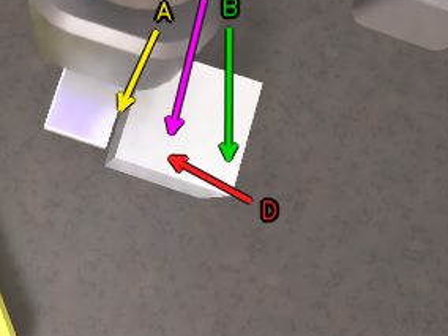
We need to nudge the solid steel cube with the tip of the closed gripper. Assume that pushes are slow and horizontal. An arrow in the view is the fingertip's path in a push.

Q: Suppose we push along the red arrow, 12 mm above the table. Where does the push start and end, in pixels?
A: From (249, 200) to (171, 158)

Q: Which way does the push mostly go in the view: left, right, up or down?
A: left

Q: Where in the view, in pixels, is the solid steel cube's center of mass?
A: (176, 127)

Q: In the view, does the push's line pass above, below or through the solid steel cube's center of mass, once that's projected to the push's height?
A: Below it

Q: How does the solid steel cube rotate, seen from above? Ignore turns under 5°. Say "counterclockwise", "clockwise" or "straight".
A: clockwise
